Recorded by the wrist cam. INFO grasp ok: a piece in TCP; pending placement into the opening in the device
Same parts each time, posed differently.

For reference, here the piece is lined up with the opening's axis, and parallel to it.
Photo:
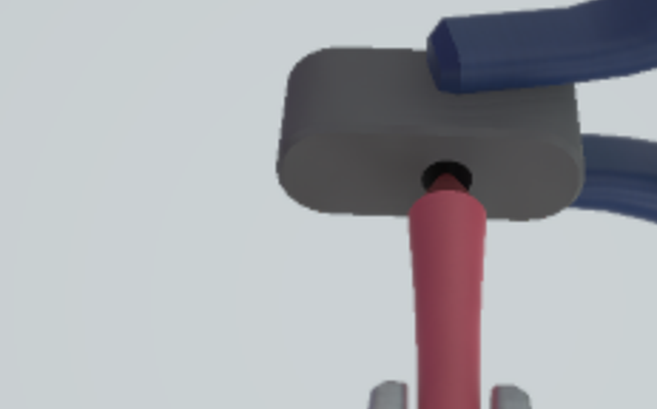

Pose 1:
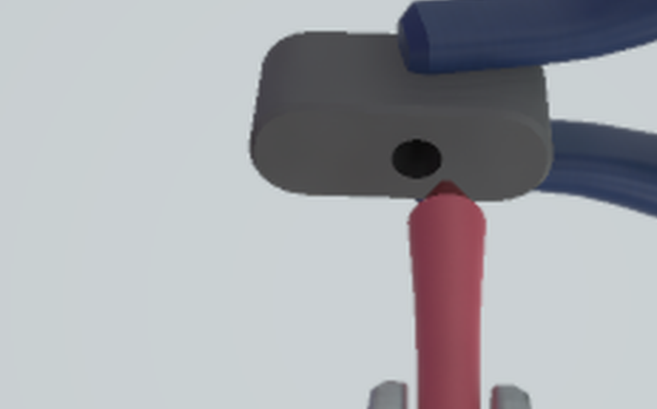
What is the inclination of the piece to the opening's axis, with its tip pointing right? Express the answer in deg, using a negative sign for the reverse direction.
0
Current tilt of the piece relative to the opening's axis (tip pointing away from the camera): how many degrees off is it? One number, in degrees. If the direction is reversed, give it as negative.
0
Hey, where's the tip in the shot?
(446, 187)

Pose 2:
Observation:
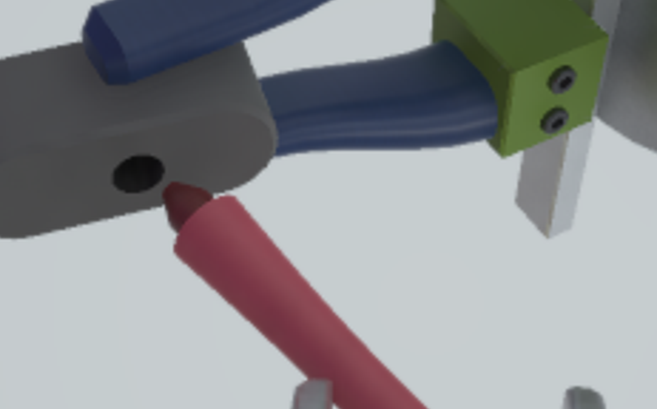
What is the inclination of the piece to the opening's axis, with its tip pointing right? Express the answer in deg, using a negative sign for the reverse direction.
-23
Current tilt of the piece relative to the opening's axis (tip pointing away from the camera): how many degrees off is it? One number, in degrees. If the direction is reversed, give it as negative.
-10
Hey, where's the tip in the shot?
(170, 189)

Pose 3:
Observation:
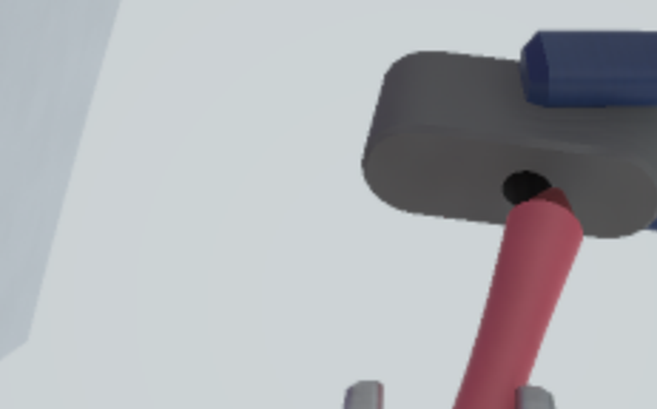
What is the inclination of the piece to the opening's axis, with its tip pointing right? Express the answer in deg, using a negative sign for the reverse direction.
8
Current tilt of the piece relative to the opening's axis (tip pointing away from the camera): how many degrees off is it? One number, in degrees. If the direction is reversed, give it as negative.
0
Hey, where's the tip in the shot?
(555, 194)
